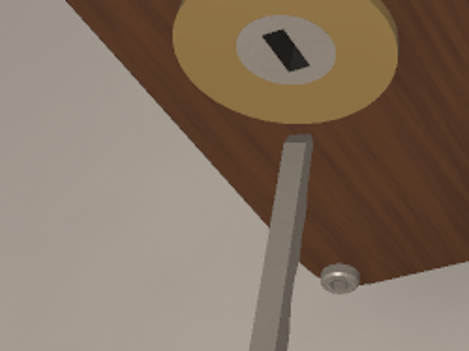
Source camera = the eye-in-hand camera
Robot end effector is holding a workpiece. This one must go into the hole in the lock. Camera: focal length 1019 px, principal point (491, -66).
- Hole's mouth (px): (286, 50)
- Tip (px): (301, 139)
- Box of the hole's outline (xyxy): [261, 28, 310, 72]
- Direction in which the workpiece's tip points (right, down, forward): [-0.02, -0.66, 0.75]
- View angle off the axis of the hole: 47 degrees
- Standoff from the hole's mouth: 9 mm
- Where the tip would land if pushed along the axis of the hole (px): (311, 85)
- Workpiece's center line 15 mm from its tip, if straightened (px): (283, 242)
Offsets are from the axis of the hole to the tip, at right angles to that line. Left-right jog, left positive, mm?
4 mm
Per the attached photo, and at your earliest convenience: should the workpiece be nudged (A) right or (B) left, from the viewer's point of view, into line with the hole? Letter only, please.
B
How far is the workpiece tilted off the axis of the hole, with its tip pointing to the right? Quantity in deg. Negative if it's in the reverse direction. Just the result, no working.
-1
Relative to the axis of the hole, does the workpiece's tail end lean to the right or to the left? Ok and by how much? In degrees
Right, 1 degree
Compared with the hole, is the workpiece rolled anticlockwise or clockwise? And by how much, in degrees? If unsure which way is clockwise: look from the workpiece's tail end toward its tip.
Clockwise, 21 degrees
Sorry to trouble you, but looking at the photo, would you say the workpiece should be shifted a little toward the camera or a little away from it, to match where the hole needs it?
toward
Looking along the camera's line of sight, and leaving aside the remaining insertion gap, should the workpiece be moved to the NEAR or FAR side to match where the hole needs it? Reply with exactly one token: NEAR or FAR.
NEAR
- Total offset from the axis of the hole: 7 mm
